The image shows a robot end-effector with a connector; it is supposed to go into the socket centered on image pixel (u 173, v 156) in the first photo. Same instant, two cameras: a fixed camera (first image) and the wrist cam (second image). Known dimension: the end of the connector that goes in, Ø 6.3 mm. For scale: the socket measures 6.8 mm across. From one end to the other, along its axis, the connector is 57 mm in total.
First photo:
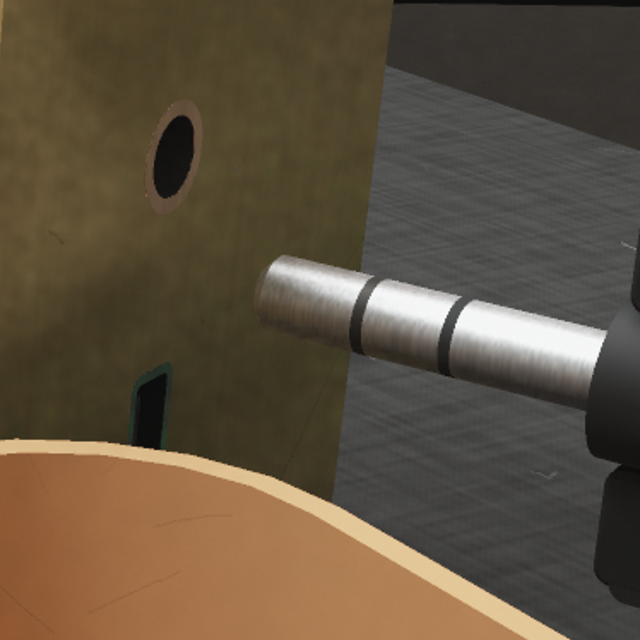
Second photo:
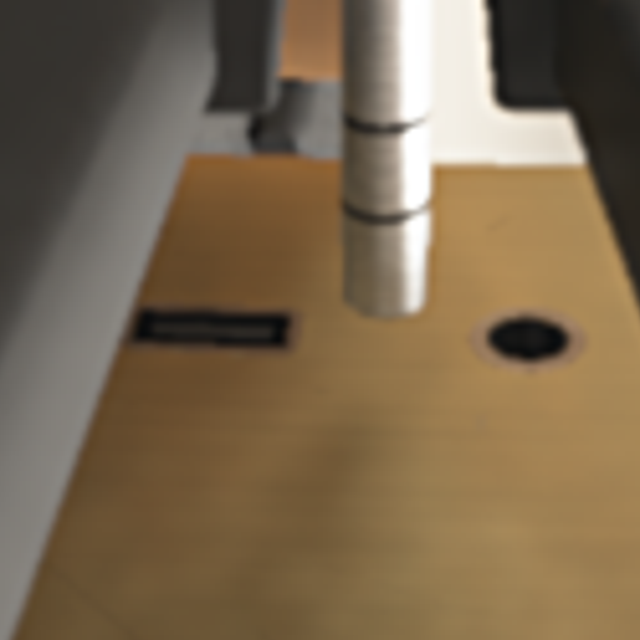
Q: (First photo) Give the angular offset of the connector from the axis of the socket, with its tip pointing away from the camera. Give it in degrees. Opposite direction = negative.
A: 0
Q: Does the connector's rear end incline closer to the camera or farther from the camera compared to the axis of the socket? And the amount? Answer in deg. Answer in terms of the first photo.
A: 0°
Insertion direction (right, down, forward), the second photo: [0.00, 0.92, 0.38]
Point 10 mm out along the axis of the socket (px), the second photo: (532, 232)
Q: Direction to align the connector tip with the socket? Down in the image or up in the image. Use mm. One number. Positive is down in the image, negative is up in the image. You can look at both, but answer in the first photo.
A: -9
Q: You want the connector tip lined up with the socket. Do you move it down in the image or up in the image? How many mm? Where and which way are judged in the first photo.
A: 9 mm up
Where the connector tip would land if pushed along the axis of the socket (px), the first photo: (194, 272)
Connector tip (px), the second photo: (384, 304)
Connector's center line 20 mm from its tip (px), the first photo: (496, 346)
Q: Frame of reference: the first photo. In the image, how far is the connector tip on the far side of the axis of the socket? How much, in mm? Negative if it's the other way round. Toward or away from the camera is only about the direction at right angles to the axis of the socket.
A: +9
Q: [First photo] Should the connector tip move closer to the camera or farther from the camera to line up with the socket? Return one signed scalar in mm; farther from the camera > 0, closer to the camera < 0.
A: -9
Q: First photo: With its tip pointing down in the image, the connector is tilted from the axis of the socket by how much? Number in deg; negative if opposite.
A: 0
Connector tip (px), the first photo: (266, 290)
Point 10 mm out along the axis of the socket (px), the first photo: (286, 181)
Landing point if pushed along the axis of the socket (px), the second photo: (384, 375)
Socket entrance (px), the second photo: (528, 339)
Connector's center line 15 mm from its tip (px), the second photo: (384, 133)
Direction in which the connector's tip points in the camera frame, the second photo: [0.00, 0.92, 0.38]
